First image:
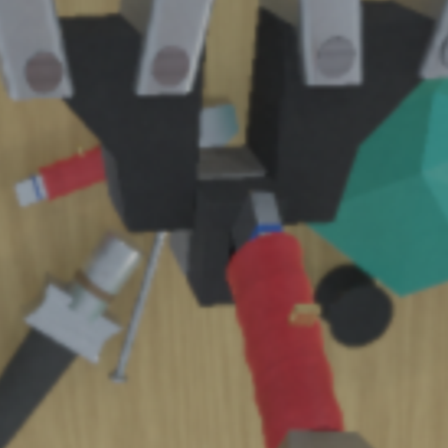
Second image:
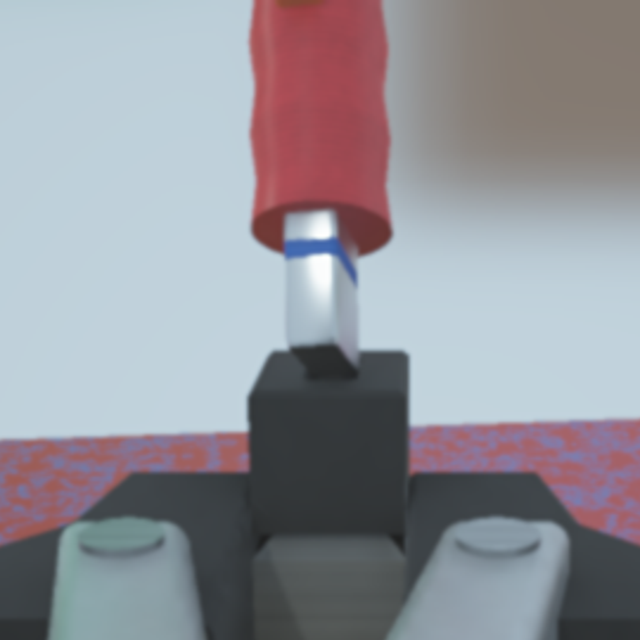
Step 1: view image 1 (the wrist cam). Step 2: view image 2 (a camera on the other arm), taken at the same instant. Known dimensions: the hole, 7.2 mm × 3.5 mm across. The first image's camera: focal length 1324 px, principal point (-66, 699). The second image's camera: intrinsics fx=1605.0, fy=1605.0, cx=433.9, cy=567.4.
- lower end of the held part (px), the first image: (252, 212)
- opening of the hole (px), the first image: (242, 255)
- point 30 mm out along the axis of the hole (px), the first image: (305, 357)
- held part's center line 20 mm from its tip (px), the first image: (282, 344)
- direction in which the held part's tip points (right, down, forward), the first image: [-0.08, -0.91, 0.40]
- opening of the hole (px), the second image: (332, 368)
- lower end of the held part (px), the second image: (324, 360)
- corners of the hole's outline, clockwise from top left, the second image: (309, 357), (362, 357), (357, 380), (301, 380)
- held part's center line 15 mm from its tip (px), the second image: (320, 123)
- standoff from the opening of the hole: 1.7 mm
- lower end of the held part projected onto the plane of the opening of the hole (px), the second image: (324, 388)
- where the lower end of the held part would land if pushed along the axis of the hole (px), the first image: (248, 207)
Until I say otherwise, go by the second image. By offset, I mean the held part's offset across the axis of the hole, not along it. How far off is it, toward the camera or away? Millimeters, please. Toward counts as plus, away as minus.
+6.0 mm
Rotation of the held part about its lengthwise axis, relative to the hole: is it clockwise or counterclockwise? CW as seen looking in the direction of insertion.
clockwise
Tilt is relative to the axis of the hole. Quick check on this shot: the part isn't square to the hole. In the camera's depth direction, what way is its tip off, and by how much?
Toward the camera, 28°
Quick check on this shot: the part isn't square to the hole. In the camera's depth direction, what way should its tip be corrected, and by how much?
Away from the camera, 28°
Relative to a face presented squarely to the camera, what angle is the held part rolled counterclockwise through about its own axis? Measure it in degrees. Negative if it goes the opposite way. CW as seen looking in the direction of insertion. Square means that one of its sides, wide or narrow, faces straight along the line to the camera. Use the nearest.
-12
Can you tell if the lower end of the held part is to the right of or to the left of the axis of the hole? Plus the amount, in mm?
left, 0.5 mm
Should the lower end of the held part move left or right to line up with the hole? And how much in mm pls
right, 0.5 mm
